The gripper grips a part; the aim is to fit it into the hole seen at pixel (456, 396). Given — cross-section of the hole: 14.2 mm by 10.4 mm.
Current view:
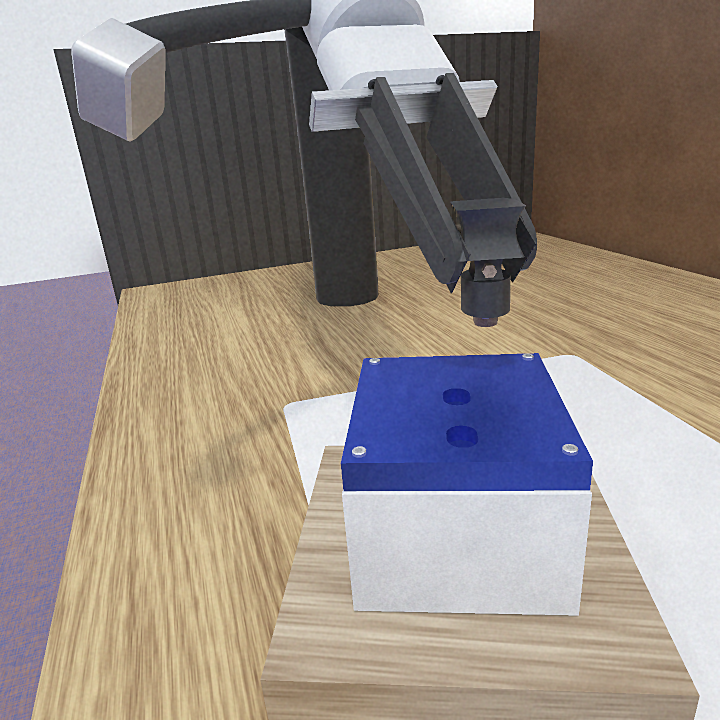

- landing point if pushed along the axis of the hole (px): (484, 363)
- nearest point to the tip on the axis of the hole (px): (456, 351)

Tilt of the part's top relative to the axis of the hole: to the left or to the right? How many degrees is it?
left, 1 degree

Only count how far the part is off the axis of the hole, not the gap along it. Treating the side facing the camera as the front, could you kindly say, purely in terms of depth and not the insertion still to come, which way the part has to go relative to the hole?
Toward the front

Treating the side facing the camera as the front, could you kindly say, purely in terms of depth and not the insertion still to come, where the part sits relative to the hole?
Behind it

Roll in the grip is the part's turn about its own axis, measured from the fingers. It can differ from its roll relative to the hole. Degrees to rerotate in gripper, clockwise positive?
-23°

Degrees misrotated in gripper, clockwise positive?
+23°

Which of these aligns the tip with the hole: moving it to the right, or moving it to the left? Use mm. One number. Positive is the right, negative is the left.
-11.0
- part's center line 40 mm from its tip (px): (485, 224)
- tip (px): (485, 322)
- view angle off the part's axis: 72 degrees

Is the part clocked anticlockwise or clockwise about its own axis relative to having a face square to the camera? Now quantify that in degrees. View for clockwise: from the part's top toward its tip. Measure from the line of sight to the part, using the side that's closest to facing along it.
anticlockwise, 8 degrees
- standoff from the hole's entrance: 18.7 mm

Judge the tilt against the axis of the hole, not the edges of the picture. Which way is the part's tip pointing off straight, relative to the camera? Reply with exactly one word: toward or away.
toward

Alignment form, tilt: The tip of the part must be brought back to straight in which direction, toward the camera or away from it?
The tip must be brought back 2° away from the camera.
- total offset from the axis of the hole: 33.6 mm
